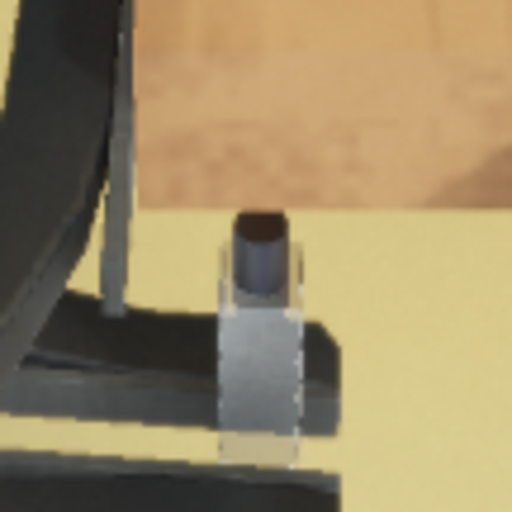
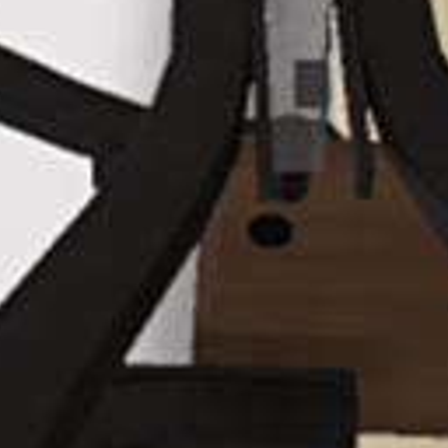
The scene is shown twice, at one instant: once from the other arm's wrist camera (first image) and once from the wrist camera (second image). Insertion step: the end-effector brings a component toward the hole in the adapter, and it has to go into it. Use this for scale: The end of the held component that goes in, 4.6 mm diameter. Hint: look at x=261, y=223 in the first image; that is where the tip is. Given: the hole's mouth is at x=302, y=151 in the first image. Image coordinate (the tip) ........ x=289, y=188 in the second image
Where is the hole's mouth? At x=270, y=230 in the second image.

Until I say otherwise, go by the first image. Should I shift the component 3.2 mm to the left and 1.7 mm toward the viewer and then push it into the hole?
Not yet. That move goes the wrong way. Shift the component 3.2 mm to the right and 1.7 mm toward the viewer. Then guide it straight in.
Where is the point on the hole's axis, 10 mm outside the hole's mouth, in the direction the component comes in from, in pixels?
x=301, y=245
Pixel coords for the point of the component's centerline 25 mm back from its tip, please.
x=260, y=436
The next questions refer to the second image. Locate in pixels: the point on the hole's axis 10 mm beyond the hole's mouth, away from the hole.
x=273, y=163
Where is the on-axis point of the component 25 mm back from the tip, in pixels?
x=298, y=3
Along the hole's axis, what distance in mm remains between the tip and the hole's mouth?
9.5 mm
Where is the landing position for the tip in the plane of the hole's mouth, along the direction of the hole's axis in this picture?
x=286, y=252
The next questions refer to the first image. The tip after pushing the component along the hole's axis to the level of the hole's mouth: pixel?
x=261, y=134
